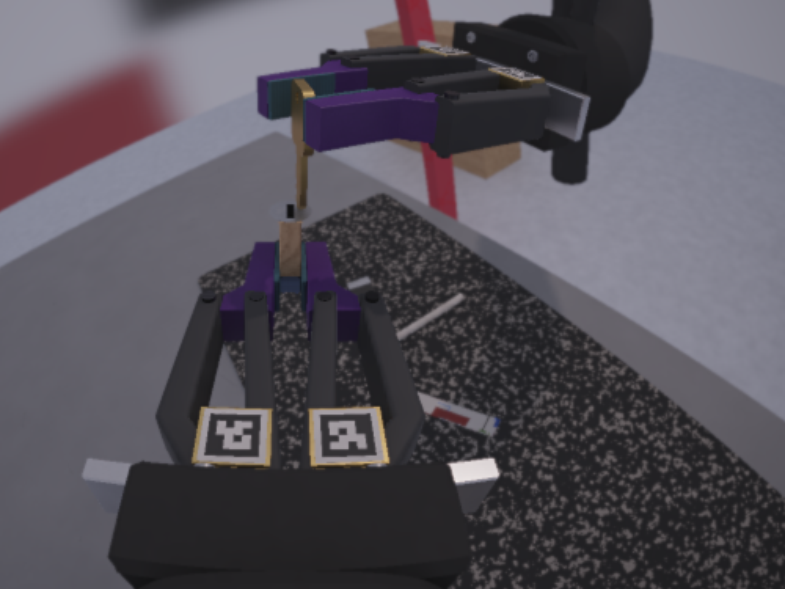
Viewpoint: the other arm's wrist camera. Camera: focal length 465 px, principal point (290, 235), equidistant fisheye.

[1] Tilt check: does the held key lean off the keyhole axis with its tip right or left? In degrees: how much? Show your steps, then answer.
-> Tip at (300, 207)
30 mm back along its center line: (302, 126)
If it were straight, that would be at (301, 126)
The difference has a component of 0.5 px right
At about 3.12 px/mm, that's 0.5 / 3.12 = 0.2 mm
Its tail end leans asin(0.2 / 30) = 0° that way
So: 0°
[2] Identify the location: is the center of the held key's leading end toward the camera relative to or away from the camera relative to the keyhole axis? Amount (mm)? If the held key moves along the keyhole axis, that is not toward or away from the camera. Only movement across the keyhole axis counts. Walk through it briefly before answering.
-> Tip at (300, 207), keyhole at (290, 210)
Gap along the axis ≈ 0.6 mm
Pushed straight in, it lands at (300, 209)
Its miss has a component of 2.0 px away from the camera
Scale that way ≈ 1.46 px/mm
Offset = 2.0 / 1.46 = 1.4 mm
So: Away, 1.4 mm
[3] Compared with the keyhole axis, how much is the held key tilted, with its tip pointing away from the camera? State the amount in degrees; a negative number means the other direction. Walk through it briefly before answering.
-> Tip at (300, 207)
30 mm back along its center line: (302, 126)
If it were straight, that would be at (301, 126)
The difference has a component of 0.2 px away from the camera
At about 1.08 px/mm, that's 0.2 / 1.08 = 0.2 mm
Its tail end leans asin(0.2 / 30) = 0° that way
So: 0
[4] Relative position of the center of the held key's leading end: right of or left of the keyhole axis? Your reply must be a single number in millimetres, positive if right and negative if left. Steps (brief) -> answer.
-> Tip at (300, 207), keyhole at (290, 210)
Gap along the axis ≈ 0.6 mm
Pushed straight in, it lands at (300, 209)
Its miss has a component of 10.2 px right
Scale that way ≈ 2.86 px/mm
Offset = 10.2 / 2.86 = 3.6 mm
So: 3.6
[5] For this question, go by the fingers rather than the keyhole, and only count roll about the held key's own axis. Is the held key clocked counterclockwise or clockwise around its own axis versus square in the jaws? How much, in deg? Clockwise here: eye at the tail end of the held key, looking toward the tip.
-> Unclear from this view: probably between 40° clockwise and 12° clockwise. A closer look or another angle would help.
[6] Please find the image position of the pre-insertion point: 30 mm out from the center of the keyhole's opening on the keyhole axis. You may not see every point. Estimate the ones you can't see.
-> (290, 130)
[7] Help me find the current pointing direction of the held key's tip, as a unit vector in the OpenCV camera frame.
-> [0.00, 0.83, 0.55]
